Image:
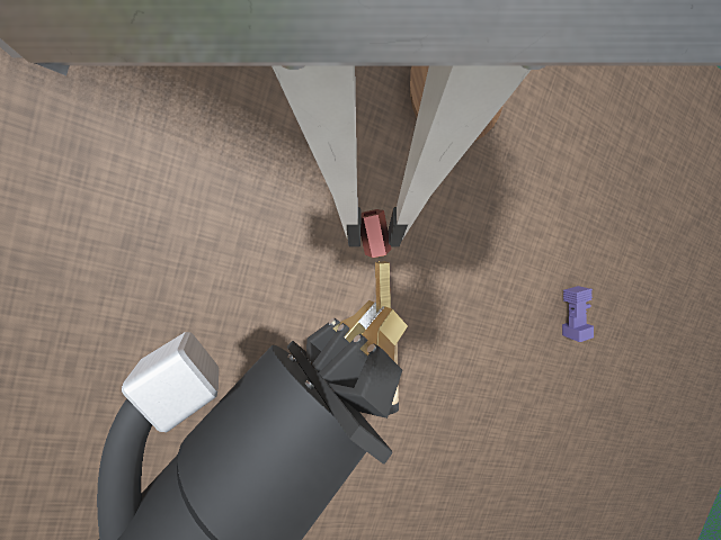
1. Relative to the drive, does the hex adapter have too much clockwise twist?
Yes.
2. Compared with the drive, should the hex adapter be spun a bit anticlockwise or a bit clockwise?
anticlockwise
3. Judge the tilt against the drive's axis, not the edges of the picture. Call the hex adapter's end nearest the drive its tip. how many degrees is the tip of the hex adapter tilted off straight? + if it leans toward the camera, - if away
-13°
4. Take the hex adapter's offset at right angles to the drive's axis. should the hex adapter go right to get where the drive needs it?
yes
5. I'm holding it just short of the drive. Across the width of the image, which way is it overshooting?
To the left.
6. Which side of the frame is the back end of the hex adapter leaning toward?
Left
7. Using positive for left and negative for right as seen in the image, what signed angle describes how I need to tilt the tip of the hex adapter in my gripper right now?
9°
